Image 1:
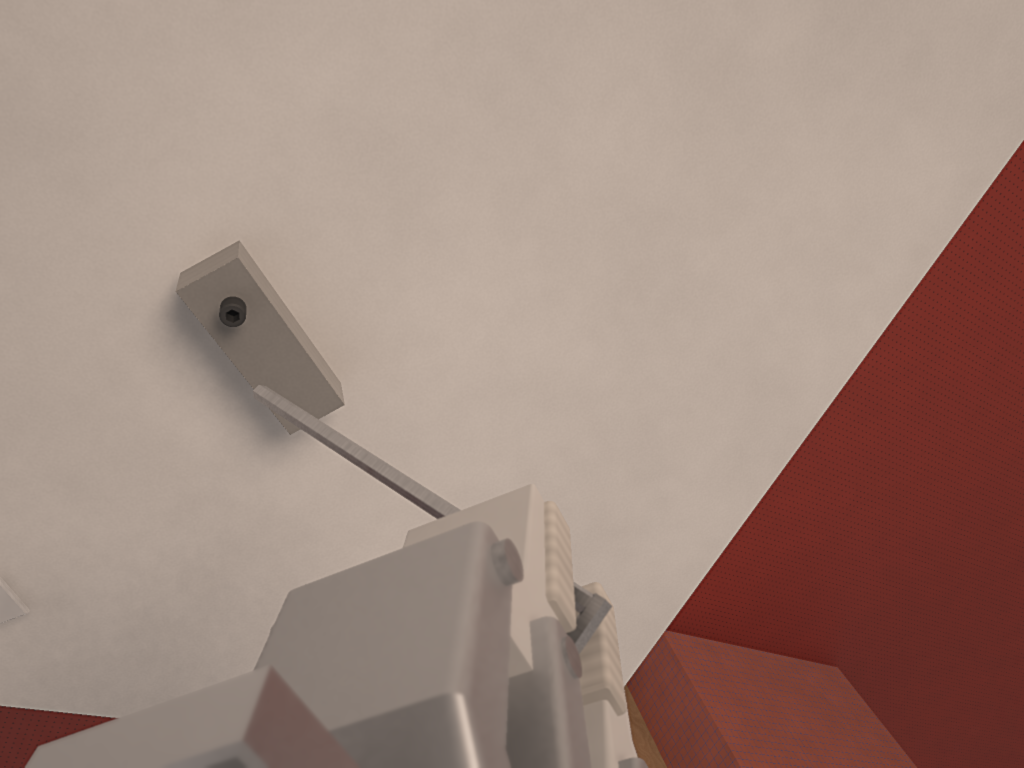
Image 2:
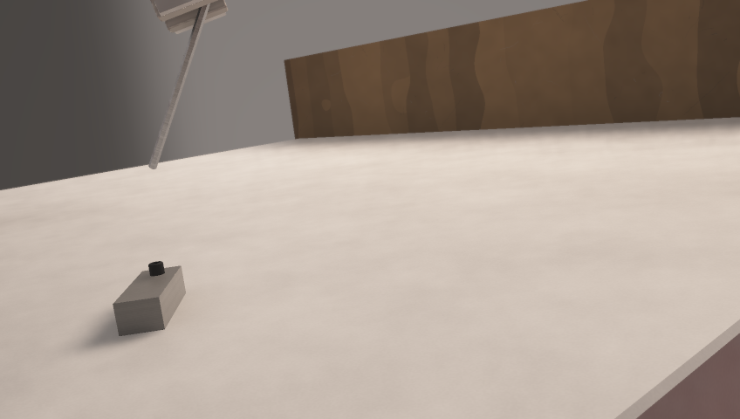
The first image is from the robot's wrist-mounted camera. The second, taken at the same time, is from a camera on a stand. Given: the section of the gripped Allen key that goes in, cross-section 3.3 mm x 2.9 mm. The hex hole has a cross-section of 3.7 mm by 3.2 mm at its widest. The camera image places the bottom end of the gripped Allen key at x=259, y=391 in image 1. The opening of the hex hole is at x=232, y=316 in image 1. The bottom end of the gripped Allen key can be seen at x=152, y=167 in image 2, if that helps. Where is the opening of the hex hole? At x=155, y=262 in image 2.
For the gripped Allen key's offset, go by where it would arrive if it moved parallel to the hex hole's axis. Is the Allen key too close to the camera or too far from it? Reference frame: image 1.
Too close

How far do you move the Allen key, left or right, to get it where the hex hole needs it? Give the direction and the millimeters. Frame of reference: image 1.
6 mm left

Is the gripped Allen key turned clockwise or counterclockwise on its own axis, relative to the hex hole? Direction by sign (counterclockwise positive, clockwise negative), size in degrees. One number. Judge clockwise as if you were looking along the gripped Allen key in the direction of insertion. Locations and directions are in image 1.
+1

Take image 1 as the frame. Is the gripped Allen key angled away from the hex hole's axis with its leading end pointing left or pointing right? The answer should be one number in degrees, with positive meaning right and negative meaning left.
-33

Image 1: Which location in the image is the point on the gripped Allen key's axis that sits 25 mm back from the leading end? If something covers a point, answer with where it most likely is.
x=338, y=442

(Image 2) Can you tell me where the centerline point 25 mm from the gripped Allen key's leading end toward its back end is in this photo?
x=169, y=114

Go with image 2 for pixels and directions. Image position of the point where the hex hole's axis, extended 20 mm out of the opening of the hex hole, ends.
x=147, y=217

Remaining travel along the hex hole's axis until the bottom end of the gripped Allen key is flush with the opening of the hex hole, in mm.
41 mm

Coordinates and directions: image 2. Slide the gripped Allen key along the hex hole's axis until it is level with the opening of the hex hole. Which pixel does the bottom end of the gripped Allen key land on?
x=169, y=261

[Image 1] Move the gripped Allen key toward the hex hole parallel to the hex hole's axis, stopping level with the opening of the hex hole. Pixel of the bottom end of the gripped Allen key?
x=260, y=310

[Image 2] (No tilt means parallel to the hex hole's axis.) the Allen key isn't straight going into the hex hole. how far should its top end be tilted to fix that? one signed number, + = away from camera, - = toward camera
+24°
